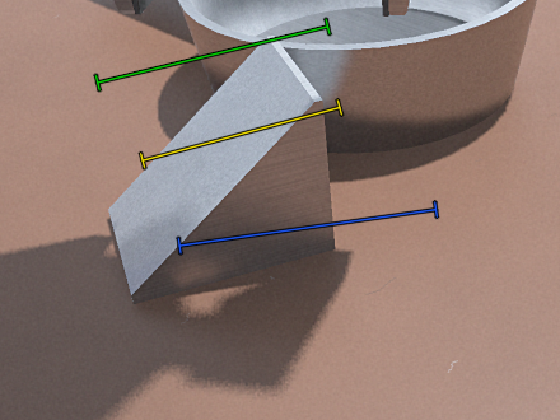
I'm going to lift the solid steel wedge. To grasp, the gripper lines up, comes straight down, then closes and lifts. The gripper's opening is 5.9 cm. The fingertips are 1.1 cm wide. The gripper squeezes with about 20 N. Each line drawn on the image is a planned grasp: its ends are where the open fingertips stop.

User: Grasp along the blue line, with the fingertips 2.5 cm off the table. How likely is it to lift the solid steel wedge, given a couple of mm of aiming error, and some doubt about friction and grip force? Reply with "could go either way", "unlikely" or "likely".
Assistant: unlikely
